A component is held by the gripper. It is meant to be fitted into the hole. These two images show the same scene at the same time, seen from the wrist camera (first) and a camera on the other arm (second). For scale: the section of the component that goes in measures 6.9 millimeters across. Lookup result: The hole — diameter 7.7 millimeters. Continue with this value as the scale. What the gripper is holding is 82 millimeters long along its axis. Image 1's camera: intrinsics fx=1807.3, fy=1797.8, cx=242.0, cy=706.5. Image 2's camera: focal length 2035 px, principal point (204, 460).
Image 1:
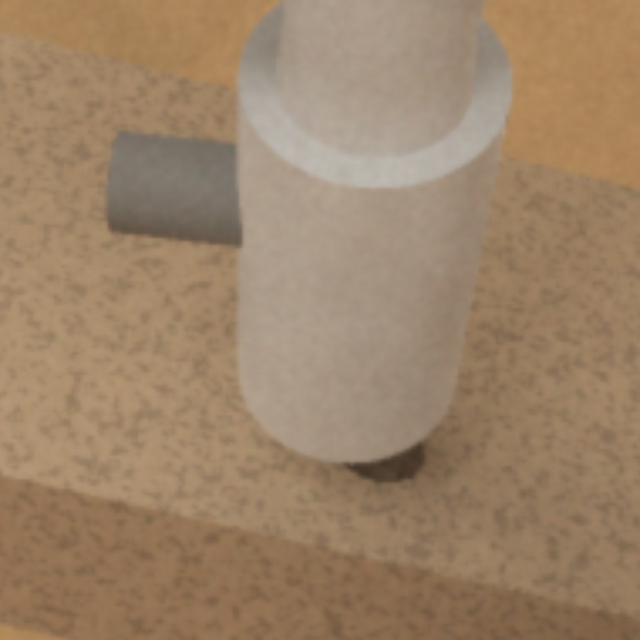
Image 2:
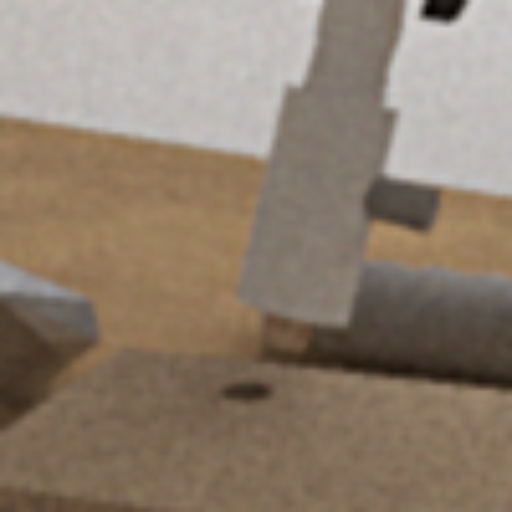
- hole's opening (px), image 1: (378, 447)
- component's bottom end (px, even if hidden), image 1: (343, 405)
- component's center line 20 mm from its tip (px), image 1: (358, 246)
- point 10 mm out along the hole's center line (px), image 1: (411, 359)
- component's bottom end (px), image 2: (282, 344)
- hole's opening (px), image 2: (246, 391)
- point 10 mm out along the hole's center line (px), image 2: (245, 325)
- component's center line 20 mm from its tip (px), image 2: (315, 209)
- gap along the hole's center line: 0.0066 m
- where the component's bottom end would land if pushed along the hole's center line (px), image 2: (283, 387)
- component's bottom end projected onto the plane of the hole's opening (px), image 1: (324, 462)
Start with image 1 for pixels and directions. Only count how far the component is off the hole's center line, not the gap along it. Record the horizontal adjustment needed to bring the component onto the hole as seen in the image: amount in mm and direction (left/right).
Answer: 3.8 mm right
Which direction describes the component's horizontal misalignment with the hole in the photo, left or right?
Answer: Left
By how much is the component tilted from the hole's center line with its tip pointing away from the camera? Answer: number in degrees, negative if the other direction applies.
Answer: 16
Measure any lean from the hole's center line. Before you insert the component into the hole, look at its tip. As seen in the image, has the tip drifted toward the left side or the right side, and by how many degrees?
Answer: The right side, 7 degrees
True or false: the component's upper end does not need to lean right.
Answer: false
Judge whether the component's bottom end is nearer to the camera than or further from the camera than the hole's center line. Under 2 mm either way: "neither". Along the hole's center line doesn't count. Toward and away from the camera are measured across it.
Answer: nearer
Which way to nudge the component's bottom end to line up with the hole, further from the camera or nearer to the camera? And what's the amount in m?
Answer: 0.0039 m further
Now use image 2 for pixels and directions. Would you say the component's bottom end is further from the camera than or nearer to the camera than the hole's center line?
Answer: further
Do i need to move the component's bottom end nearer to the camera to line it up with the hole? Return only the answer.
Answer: yes
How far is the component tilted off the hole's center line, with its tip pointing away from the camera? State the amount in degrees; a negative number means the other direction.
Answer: -10
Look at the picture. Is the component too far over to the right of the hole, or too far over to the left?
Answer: right
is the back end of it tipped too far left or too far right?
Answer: right
